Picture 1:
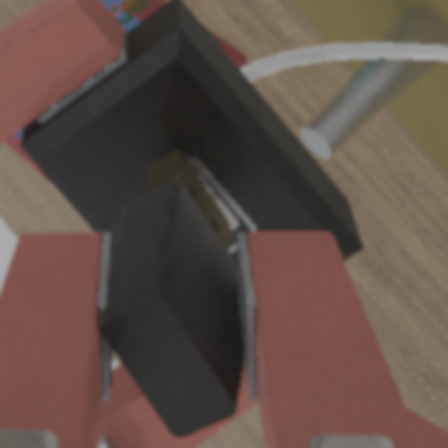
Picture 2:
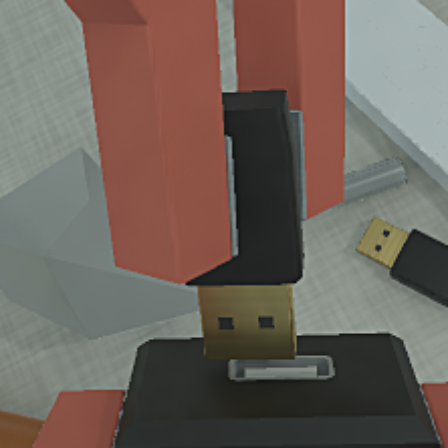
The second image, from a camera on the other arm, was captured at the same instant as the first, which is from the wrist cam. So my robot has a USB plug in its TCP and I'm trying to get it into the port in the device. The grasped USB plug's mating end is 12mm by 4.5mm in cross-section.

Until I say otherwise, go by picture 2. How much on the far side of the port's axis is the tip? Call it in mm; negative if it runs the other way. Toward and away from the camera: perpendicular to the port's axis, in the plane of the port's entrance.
0.2
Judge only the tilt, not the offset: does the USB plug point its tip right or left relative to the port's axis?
Right
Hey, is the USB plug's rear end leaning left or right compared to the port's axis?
Left
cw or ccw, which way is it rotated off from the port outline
cw
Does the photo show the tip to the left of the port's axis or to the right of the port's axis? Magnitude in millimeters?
3.8 mm left
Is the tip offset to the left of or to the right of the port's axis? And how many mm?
3.8 mm left
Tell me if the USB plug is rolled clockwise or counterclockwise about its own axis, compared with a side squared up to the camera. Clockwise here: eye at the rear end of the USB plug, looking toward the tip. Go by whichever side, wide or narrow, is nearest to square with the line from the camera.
Clockwise
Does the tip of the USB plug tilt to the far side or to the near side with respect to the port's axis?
Far side
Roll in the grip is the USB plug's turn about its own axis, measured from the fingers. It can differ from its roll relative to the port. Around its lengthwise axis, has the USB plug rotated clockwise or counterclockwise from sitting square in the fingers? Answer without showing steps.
Counterclockwise
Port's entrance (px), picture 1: (207, 207)
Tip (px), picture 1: (191, 193)
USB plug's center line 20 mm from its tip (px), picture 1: (179, 281)
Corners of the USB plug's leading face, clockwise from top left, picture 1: (150, 163), (180, 147), (231, 223), (201, 238)
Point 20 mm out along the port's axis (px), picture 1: (215, 292)
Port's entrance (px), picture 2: (280, 367)
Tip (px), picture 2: (251, 351)
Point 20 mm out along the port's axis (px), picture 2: (274, 226)
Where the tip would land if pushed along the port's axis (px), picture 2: (252, 367)
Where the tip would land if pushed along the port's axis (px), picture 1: (190, 184)
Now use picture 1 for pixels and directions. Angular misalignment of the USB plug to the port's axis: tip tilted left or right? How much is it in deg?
5.5° right
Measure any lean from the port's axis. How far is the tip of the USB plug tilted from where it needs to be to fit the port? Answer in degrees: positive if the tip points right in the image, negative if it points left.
+5.5°
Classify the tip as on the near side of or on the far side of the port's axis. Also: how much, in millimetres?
3.3 mm to the near side
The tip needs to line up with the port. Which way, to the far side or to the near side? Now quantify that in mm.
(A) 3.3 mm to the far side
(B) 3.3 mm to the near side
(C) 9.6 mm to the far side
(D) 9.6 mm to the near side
A
